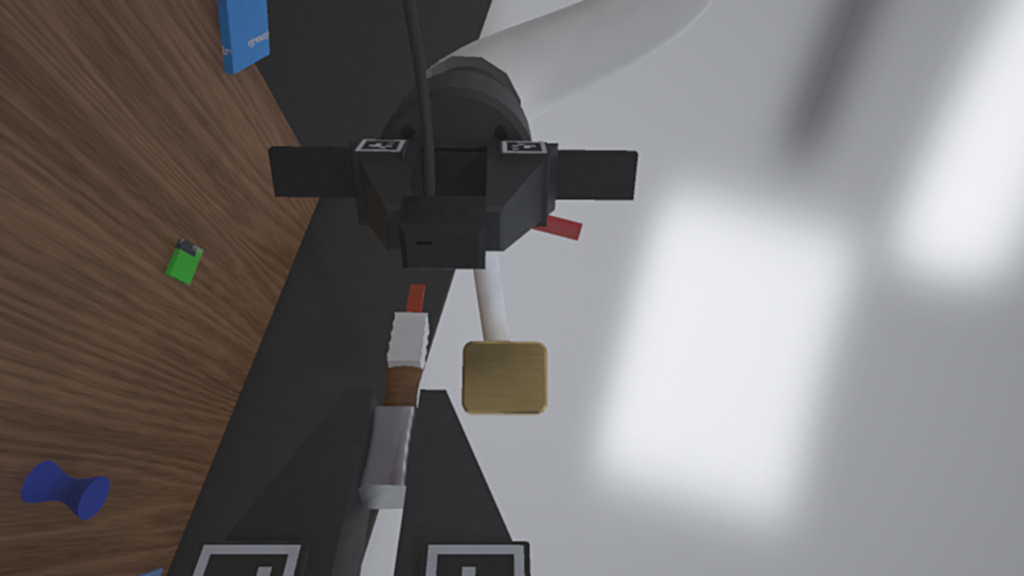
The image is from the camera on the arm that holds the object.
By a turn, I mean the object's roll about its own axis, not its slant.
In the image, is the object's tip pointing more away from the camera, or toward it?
away
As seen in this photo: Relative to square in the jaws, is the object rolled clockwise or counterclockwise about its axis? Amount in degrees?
0.0°
